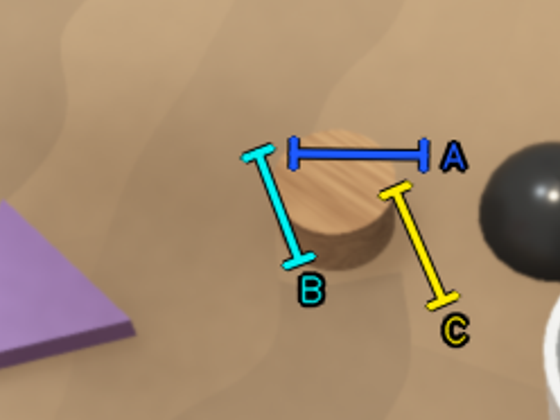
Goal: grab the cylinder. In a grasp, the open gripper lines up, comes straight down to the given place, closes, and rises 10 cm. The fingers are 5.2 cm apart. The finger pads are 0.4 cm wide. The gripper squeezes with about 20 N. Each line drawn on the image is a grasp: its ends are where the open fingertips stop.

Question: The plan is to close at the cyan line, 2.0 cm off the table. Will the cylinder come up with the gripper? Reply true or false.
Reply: false
